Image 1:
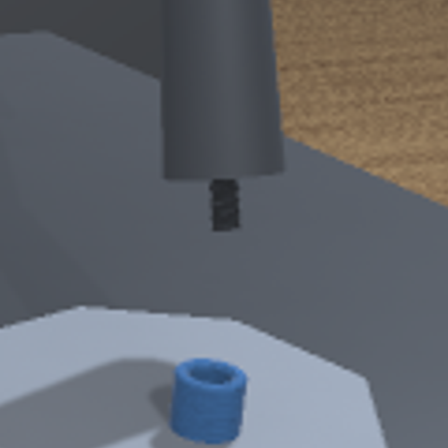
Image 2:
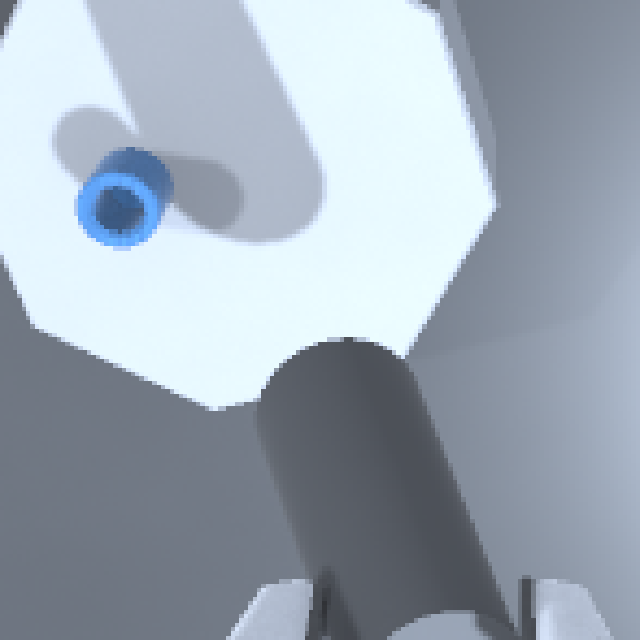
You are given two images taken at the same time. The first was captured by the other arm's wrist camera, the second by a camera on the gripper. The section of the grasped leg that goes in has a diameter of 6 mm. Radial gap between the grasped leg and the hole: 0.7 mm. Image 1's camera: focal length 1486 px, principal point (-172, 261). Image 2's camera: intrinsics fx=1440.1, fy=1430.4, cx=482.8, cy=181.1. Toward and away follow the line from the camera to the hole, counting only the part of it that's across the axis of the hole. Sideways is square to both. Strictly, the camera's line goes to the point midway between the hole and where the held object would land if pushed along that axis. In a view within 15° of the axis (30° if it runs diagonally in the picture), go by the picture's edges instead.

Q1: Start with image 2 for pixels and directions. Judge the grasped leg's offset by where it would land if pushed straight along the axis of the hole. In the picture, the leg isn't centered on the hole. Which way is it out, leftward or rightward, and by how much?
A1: Rightward, 37 mm
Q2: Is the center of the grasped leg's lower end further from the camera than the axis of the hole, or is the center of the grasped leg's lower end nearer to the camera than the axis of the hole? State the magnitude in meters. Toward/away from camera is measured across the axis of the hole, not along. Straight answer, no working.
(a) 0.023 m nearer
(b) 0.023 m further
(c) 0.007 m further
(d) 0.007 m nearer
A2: c
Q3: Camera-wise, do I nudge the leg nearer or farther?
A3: nearer
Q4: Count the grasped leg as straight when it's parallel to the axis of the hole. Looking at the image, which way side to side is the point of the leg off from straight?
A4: Left
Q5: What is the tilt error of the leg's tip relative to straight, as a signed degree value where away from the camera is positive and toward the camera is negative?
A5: +7°
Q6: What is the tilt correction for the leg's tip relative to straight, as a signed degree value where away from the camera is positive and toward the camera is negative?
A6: -7°
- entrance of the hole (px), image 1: (210, 372)
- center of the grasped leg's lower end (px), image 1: (226, 229)
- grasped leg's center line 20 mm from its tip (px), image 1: (221, 125)
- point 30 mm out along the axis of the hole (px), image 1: (230, 208)
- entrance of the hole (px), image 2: (117, 211)
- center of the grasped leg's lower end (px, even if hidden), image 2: (325, 378)
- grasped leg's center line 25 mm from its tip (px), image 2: (359, 468)
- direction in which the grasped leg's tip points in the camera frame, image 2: [-0.27, -0.34, 0.90]
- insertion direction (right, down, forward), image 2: [0.00, -0.37, 0.93]
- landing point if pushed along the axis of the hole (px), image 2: (334, 334)
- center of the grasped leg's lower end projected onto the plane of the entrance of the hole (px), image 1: (218, 294)
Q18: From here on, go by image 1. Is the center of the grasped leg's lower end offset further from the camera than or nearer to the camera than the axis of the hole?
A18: further
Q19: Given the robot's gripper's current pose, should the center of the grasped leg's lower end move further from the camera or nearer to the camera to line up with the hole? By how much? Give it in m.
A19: 0.037 m nearer
